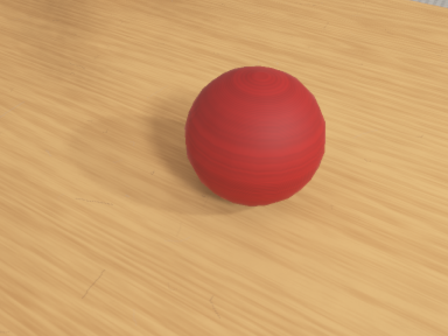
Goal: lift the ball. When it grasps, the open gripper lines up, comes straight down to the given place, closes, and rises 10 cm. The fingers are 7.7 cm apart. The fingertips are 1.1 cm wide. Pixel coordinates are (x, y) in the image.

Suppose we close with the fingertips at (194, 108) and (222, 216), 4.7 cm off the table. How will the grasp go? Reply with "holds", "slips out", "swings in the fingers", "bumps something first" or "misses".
bumps something first
